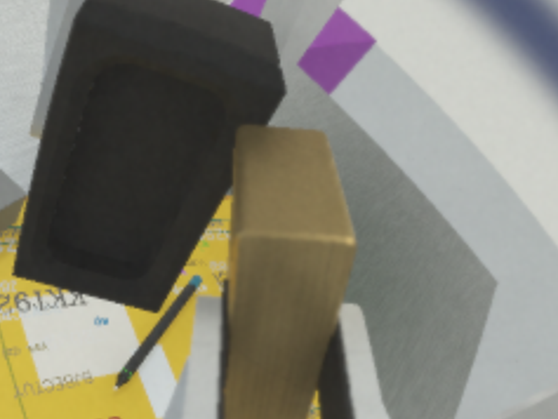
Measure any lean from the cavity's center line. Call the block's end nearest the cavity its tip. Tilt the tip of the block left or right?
Left
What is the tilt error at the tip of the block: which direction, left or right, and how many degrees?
Right, 2°
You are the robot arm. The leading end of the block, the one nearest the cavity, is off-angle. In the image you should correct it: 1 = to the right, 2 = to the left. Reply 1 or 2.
2
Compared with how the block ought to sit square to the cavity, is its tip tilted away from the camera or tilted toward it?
Away from the camera
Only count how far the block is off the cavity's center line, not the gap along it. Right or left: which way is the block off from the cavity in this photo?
It's off to the right.
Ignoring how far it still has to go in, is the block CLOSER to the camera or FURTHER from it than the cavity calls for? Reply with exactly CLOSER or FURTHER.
FURTHER
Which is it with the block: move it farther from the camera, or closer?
Move it closer to the camera, 1.8 mm.
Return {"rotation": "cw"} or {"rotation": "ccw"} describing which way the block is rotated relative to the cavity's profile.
{"rotation": "ccw"}
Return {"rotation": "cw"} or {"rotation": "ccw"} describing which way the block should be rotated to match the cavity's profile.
{"rotation": "cw"}
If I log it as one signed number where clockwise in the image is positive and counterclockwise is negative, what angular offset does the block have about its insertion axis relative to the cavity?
-21°
